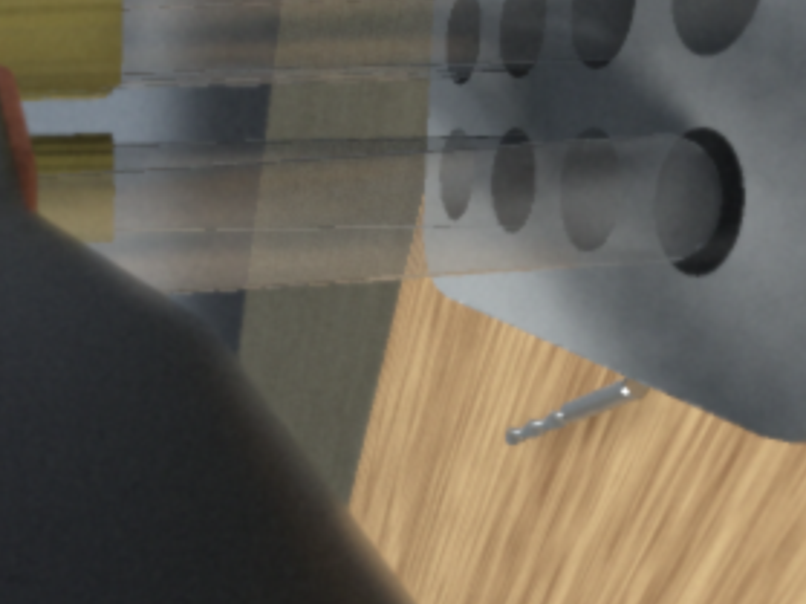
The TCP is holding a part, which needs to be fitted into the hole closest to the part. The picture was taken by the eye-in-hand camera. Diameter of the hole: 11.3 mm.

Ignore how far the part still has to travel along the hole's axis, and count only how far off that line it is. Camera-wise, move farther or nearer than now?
Nearer
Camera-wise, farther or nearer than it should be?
Farther
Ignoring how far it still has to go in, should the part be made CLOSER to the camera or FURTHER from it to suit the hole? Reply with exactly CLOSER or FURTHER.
CLOSER
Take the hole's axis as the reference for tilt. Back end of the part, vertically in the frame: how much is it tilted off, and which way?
3°, down
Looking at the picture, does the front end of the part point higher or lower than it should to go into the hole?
higher
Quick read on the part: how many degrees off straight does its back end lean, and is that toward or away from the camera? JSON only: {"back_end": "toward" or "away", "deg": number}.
{"back_end": "toward", "deg": 6}
